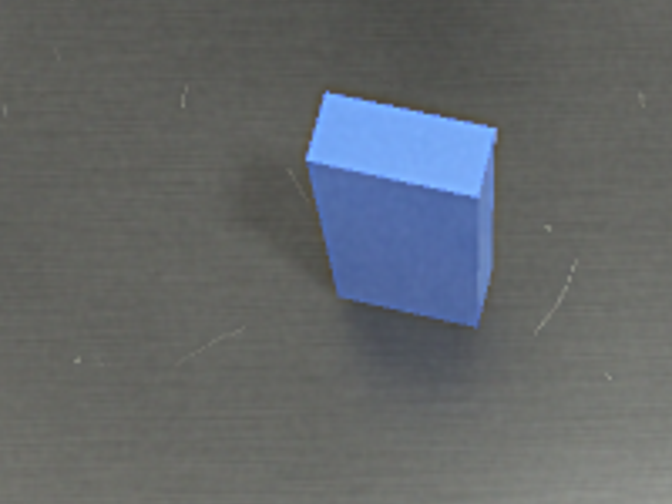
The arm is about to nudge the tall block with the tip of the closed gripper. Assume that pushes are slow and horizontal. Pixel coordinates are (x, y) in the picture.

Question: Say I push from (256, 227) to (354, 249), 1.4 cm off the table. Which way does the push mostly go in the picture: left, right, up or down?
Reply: right

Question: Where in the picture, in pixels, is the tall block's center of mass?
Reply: (408, 220)

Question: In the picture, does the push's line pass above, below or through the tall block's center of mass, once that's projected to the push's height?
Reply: Through it

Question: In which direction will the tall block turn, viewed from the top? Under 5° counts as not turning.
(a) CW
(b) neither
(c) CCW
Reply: b
